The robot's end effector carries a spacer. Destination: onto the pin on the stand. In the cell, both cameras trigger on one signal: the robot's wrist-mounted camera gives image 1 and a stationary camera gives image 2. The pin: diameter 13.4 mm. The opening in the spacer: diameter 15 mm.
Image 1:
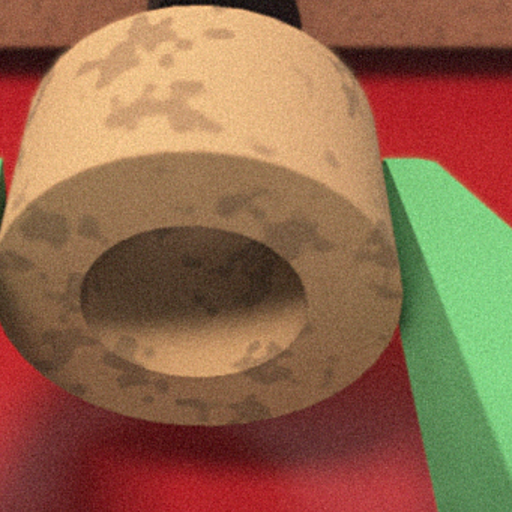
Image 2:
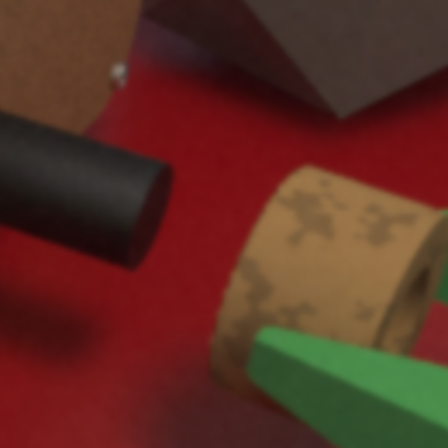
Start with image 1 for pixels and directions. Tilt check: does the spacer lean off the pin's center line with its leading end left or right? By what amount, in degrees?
5° right
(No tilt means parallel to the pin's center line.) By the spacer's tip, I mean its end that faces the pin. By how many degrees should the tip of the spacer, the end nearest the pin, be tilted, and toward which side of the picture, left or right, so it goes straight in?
5° to the left
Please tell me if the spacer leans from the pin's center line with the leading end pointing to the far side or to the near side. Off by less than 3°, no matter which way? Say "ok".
ok
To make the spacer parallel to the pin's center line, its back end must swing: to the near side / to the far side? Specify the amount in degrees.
1° to the far side
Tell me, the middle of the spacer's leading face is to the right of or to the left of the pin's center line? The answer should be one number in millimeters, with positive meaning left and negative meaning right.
3.3
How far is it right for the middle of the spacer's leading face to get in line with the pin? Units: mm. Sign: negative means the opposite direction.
3.3
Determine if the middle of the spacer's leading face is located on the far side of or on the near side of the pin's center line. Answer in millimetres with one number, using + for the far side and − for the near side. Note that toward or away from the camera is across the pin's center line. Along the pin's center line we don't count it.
0.6
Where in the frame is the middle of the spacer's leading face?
(198, 153)
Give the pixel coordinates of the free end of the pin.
(224, 35)
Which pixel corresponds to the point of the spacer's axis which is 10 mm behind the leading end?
(194, 245)
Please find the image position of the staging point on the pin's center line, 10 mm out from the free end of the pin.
(234, 106)
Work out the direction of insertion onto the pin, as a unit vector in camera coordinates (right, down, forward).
[0.00, -0.68, 0.73]
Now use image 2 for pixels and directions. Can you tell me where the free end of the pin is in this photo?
(150, 217)
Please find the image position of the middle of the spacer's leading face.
(262, 278)
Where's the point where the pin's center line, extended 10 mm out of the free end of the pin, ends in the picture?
(233, 245)
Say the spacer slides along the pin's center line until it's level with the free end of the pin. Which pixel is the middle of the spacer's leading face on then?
(139, 236)
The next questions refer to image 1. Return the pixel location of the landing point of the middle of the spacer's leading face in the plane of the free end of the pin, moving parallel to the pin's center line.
(188, 46)
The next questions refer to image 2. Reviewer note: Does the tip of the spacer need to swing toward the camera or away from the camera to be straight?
The tip needs to swing 4° toward the camera.
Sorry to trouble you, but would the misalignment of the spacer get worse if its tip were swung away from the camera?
Yes
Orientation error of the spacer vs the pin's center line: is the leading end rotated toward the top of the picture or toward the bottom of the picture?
Up
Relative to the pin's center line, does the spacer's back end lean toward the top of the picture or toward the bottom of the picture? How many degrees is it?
2° down
